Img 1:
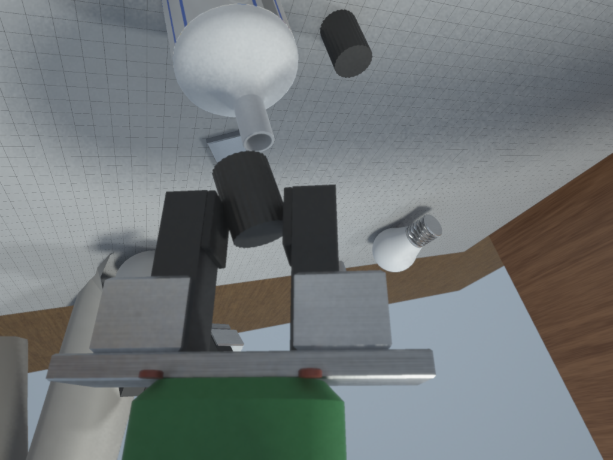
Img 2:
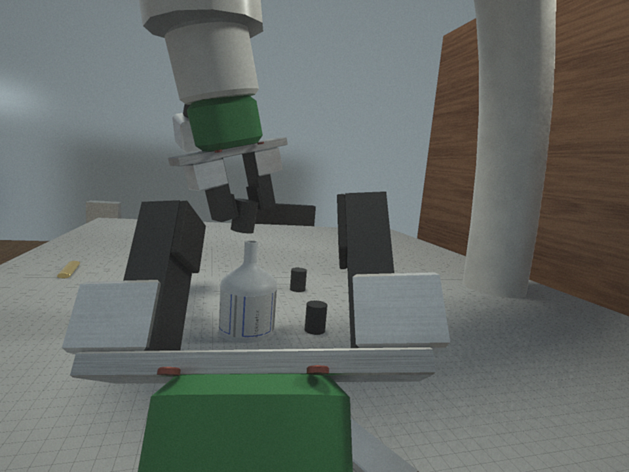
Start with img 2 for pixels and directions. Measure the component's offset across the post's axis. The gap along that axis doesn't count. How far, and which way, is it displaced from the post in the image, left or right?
7 mm left
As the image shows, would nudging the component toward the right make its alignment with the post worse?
No
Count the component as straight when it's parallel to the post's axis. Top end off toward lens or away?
toward
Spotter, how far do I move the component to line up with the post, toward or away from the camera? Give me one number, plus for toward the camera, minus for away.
-2 mm
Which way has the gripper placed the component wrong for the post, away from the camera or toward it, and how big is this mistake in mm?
Toward the camera, 2 mm.
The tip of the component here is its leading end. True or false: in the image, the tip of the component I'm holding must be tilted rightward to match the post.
True
